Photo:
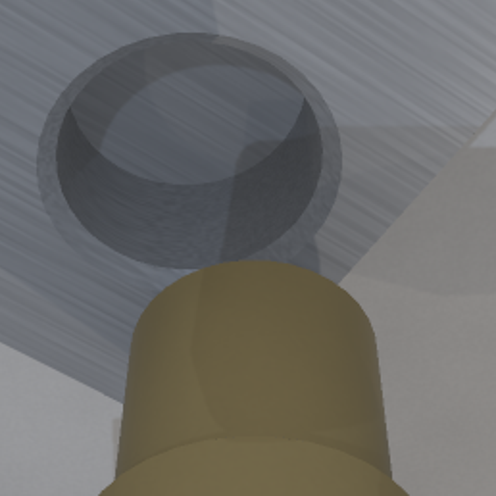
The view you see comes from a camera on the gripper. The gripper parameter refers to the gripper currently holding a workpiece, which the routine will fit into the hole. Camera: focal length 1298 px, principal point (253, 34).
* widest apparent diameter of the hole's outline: 270 px
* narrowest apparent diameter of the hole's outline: 228 px
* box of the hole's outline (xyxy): [55, 49, 324, 279]
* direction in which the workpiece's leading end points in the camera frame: [0.00, -0.49, 0.87]
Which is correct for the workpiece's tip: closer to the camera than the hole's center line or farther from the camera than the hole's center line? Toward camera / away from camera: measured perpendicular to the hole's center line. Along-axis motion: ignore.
farther
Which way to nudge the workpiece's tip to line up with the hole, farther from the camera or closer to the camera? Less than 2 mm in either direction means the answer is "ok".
closer
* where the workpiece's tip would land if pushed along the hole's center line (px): (251, 316)
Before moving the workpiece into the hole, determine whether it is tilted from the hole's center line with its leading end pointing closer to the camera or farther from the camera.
closer
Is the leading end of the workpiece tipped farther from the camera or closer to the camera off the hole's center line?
closer
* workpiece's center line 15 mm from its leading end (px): (253, 444)
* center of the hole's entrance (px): (190, 169)
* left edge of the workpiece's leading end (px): (149, 348)
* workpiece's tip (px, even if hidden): (253, 345)
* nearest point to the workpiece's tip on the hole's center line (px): (191, 195)
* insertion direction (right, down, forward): [-0.06, -0.44, 0.90]
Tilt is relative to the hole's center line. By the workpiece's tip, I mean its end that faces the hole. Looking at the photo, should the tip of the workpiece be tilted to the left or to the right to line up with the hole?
To the left.
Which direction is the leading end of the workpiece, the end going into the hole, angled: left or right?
right
